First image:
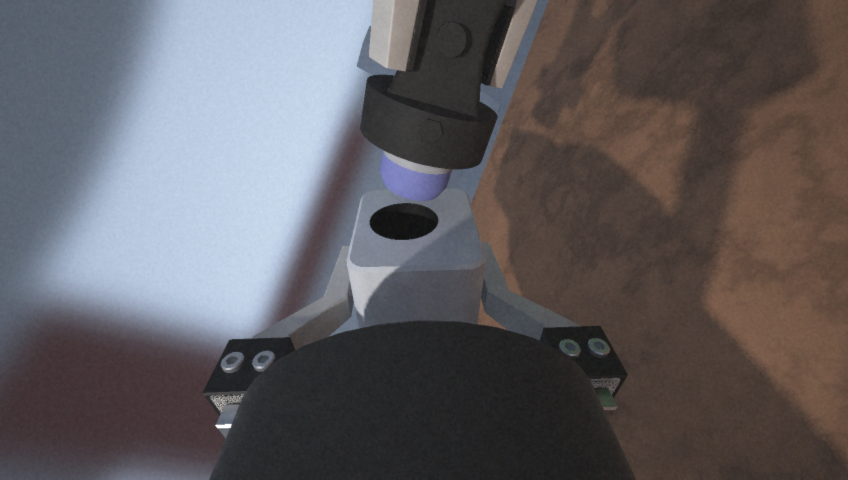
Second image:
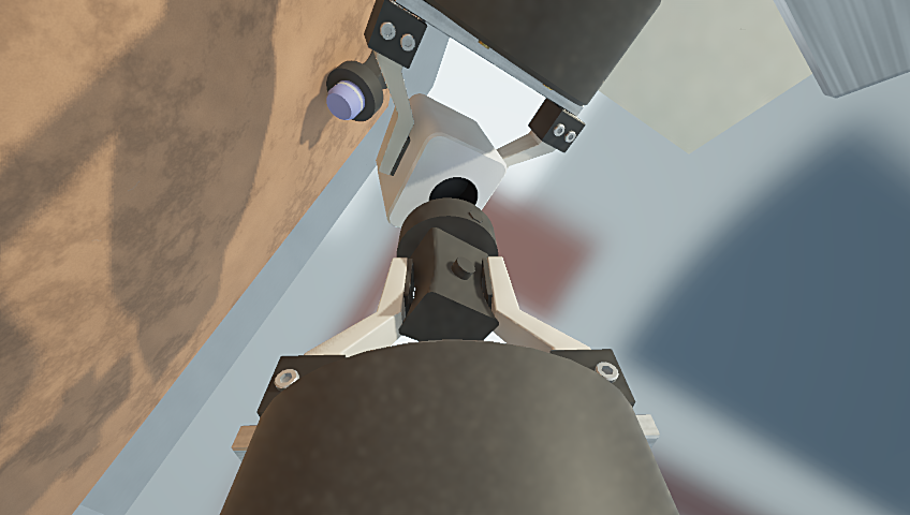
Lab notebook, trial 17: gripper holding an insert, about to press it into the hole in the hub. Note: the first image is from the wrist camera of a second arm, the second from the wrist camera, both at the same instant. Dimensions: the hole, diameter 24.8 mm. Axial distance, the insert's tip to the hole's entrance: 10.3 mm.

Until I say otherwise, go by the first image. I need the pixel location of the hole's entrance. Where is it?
(404, 220)

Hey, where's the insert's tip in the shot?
(411, 186)

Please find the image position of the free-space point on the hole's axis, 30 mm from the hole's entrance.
(399, 137)

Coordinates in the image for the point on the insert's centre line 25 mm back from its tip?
(429, 115)

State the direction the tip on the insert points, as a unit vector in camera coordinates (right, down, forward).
[-0.25, 0.79, 0.56]

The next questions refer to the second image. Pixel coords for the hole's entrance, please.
(453, 199)

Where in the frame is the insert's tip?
(447, 220)

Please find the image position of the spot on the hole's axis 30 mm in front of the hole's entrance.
(470, 239)

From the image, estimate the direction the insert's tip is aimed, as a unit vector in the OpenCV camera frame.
[-0.04, -0.61, 0.79]

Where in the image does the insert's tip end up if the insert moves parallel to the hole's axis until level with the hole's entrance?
(442, 207)

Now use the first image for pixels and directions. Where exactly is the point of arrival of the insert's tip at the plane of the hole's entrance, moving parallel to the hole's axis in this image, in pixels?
(412, 211)

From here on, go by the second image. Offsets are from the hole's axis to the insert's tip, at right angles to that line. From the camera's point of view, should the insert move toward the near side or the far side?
Toward the near side.

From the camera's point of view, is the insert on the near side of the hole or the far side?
The far side.

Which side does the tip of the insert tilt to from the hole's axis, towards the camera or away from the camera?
Away

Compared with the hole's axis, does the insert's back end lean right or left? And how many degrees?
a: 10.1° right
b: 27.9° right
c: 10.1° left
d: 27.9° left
c

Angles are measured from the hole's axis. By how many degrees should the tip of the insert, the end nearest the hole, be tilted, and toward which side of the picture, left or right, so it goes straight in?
10.1° to the left
